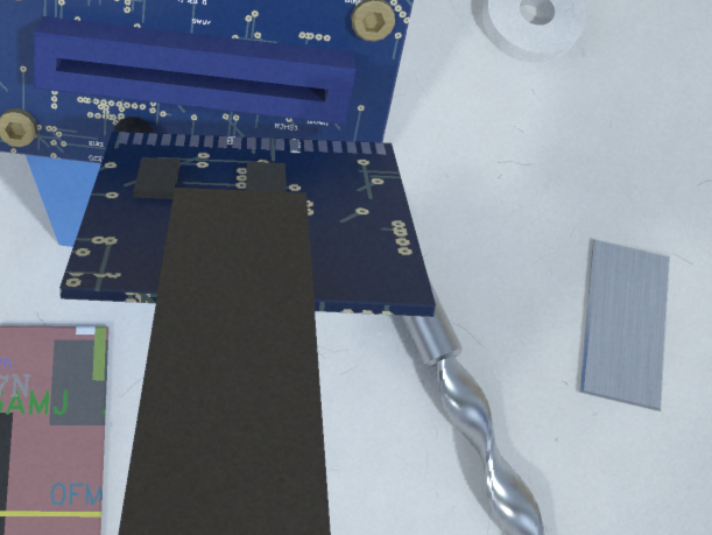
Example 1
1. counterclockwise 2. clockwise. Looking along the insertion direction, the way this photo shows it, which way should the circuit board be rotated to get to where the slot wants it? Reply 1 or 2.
2
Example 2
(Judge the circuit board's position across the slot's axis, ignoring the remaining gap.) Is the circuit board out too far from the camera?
Yes
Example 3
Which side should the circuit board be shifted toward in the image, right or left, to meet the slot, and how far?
Left, 10 mm
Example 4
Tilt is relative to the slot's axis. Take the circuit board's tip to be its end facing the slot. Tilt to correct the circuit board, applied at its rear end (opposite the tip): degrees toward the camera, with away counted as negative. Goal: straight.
-2.0°
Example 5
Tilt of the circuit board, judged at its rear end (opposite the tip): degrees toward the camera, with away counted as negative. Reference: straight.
2.0°
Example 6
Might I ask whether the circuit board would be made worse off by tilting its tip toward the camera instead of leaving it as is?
No
